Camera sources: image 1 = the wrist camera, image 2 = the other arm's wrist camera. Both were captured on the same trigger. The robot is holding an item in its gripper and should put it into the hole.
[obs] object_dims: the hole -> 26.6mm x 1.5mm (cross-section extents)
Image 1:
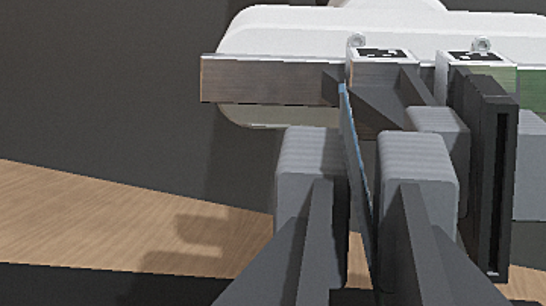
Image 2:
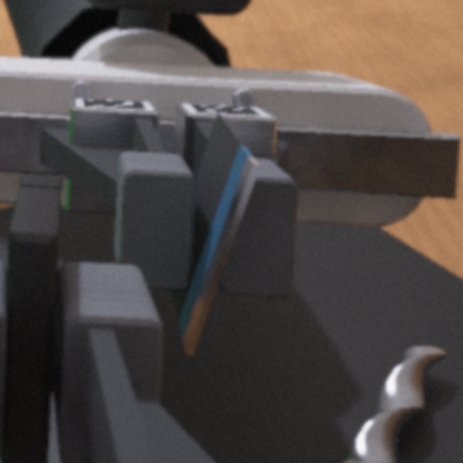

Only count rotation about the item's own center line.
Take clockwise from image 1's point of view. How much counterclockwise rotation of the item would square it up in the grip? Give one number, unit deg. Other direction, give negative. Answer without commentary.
-14
